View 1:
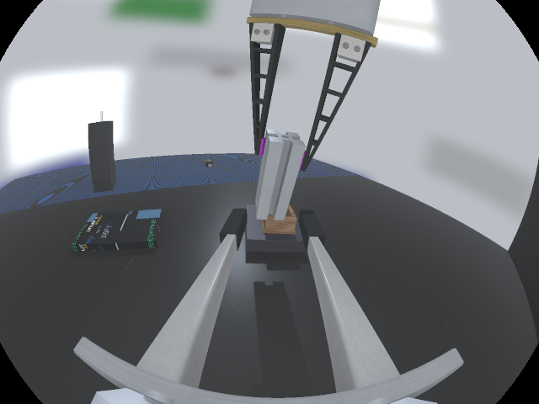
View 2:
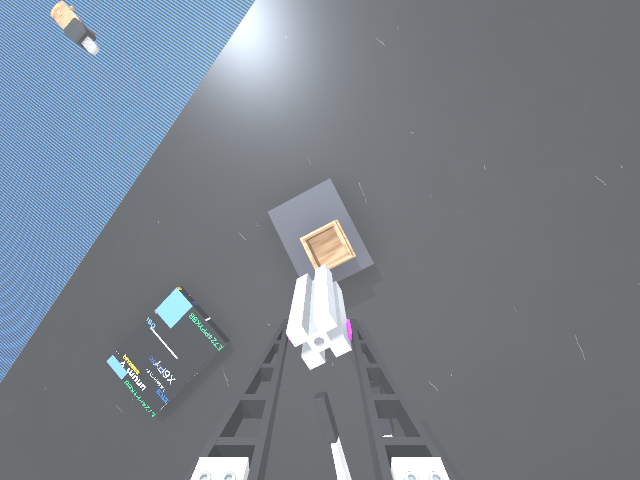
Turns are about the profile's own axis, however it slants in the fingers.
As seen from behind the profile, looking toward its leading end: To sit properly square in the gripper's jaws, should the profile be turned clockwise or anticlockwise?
Clockwise
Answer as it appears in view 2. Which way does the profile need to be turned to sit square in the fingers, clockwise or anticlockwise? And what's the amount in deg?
29.1° clockwise
